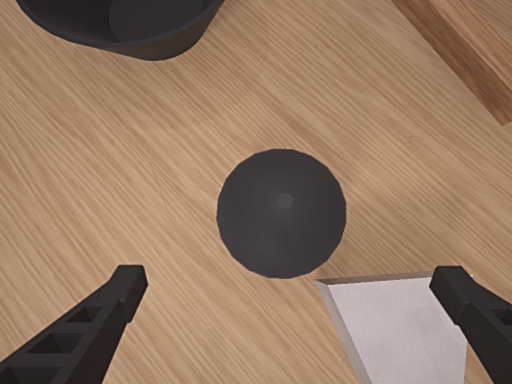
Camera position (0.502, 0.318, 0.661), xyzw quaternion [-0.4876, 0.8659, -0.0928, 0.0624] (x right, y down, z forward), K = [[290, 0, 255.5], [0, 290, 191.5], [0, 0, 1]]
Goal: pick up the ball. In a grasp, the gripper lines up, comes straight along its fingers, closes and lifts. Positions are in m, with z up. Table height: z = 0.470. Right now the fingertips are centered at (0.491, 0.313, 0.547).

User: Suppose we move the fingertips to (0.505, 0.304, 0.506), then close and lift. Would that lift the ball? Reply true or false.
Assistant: true

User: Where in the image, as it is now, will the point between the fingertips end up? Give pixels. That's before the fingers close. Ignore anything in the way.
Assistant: (281, 238)

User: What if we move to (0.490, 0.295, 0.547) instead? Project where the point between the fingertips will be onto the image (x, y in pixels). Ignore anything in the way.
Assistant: (329, 254)

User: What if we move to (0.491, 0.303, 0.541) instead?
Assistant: (307, 261)
